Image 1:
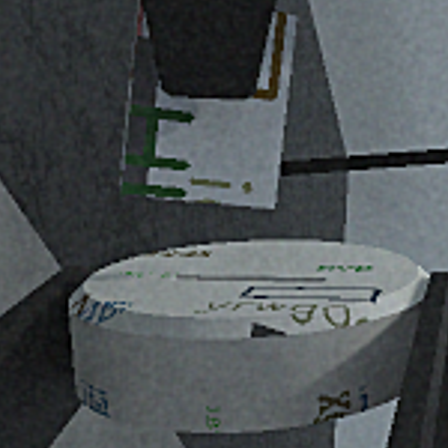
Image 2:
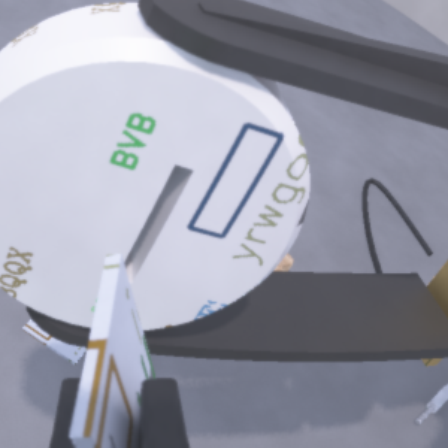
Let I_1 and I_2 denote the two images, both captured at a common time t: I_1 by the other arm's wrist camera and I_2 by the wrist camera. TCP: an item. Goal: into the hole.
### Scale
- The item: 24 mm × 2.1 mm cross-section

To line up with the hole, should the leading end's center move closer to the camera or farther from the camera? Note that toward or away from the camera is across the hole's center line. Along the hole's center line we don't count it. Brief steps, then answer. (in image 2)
Image 2: leading end at [132, 319], hole at [152, 228]
Image 1: leading end at [199, 201], hole at [249, 278]
Let g be the gap along the axis, d the offset away from image 2's camera, and s the offset to the right in image 2
s ≈ -3.1 mm
In image 2 it looks 13.3 mm out along the axis: 0.65 g + 0.76 d + 0.02 s = 13.3
In image 1 it looks 12.7 mm out along the axis: 0.97 g - 0.02 d - 0.24 s = 12.7
Solving: g = 12.5 mm, d = 6.9 mm
So: Closer

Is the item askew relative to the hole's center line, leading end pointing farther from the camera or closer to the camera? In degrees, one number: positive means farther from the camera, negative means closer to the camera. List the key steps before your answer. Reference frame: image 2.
Leading end at [132, 319]
20 mm back along its center line: [120, 422]
If it were straight, that would be at [132, 436]
The difference has a component of 12.3 px closer to the camera
At about 3.96 px/mm, that's 12.3 / 3.96 = 3.1 mm
Its tail end leans asin(3.1 / 20) = 9° that way, so its leading end points farther from the camera
So: 9

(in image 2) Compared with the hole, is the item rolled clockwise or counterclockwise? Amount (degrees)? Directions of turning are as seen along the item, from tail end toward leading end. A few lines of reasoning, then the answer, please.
Across its leading end, its midline runs from [125, 319] to [139, 318]
Matched to the hole, that would run from [125, 316] to [139, 321]
So it's rolled about 34° counterclockwise
So: 34° counterclockwise

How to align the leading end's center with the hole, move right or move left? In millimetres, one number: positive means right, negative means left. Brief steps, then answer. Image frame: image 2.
Leading end at [132, 319], hole at [152, 228]
Gap along the axis ≈ 12.5 mm
Pushed straight in, it lands at [132, 261]
Its miss has a component of 19.9 px left
Scale that way ≈ 6.39 px/mm
Offset = 19.9 / 6.39 = 3.1 mm
So: 3.1

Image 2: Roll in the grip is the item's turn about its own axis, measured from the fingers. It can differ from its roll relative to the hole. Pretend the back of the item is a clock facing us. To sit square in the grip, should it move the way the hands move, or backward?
It should move the way the hands move, 13°.

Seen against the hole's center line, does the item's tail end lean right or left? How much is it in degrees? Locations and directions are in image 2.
4° left

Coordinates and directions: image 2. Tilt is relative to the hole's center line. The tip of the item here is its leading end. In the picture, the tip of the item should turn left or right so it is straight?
left
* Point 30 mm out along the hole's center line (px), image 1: [241, 91]
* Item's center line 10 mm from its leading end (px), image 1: [206, 139]
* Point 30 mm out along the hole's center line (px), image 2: [157, 390]
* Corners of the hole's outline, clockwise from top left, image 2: [175, 164], [194, 170], [132, 283], [115, 278]
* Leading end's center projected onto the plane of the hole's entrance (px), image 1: [203, 277]
